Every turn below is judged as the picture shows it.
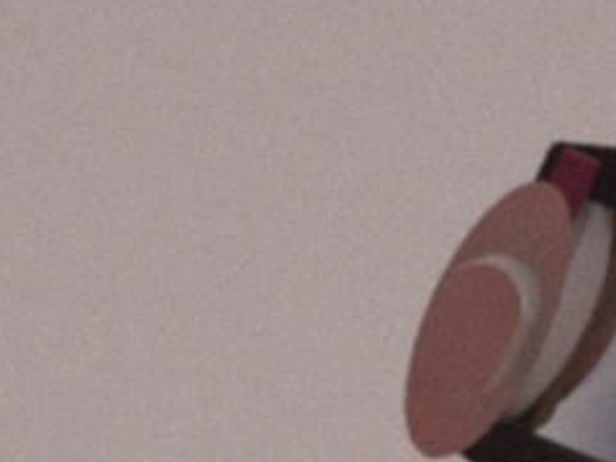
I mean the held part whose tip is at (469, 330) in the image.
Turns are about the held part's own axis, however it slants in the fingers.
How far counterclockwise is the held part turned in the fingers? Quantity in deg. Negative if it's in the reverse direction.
-5
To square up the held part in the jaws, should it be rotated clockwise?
no
